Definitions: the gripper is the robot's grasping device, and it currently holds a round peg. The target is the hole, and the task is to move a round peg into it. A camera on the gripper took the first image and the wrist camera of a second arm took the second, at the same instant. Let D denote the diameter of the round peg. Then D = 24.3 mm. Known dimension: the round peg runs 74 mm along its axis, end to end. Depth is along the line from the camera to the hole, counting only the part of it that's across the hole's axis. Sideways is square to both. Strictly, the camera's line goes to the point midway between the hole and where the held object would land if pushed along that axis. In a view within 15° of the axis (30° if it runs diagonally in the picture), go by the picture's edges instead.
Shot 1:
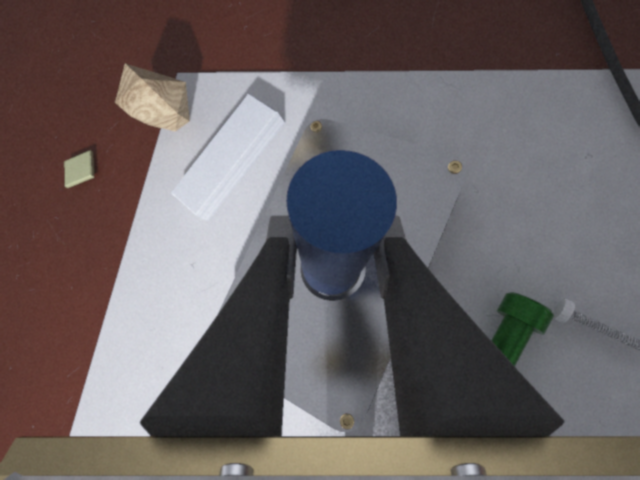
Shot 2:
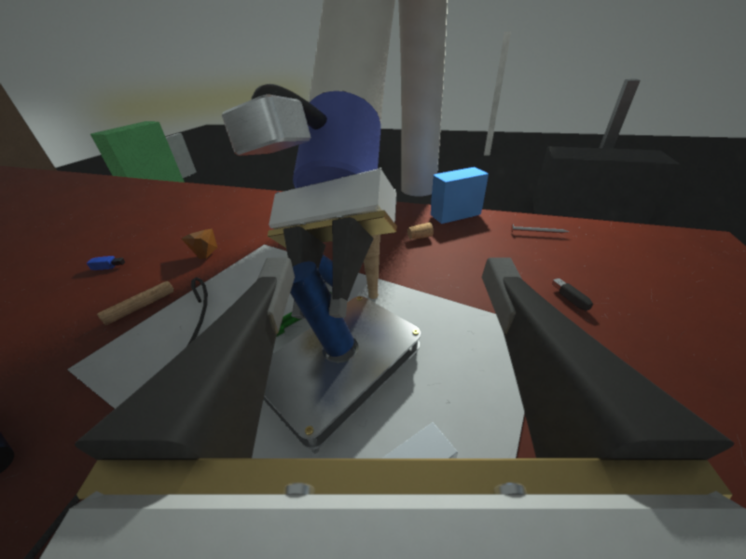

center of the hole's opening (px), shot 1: (332, 266)
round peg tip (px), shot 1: (331, 266)
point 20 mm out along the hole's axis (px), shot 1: (320, 259)
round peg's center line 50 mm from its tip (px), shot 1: (336, 231)
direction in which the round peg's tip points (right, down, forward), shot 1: [0.00, 0.27, 0.96]
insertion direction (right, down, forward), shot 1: [0.27, 0.21, 0.94]
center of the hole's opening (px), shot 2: (340, 347)
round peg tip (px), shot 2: (339, 344)
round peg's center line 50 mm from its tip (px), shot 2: (313, 298)
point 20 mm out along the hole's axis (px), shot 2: (337, 330)
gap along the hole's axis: 3.5 mm
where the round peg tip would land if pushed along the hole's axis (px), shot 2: (340, 347)
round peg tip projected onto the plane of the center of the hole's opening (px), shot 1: (333, 267)
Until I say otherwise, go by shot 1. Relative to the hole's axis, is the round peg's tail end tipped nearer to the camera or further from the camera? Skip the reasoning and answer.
nearer
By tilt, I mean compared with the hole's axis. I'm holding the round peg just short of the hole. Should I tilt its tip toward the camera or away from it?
Toward the camera.
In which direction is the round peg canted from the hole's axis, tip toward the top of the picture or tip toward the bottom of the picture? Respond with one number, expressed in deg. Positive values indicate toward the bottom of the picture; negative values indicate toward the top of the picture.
10.8
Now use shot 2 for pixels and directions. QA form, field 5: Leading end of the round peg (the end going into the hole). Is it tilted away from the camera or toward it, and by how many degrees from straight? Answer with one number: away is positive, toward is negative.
-5.1°
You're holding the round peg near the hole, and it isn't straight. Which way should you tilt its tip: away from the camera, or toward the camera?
away
